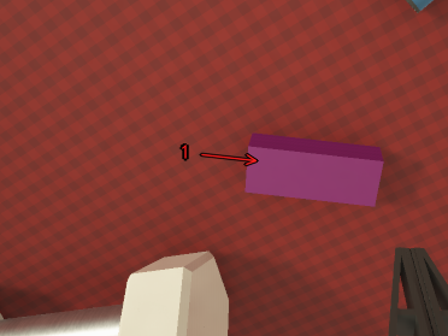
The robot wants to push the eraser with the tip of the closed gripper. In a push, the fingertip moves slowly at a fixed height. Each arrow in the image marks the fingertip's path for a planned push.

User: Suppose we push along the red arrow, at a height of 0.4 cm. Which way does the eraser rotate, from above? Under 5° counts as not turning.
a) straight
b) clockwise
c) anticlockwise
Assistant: a
